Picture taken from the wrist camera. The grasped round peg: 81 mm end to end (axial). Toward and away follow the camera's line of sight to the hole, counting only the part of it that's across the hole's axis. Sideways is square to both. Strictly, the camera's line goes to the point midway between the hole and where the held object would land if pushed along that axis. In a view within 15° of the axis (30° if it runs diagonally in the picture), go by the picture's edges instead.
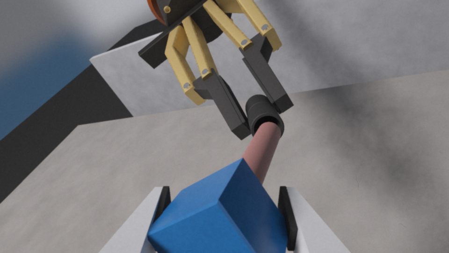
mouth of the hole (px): [267, 128]
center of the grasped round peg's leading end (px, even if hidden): [269, 132]
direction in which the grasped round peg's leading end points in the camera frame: [0.31, -0.33, 0.89]
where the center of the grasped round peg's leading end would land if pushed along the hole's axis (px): [267, 127]
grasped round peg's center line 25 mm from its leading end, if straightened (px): [279, 154]
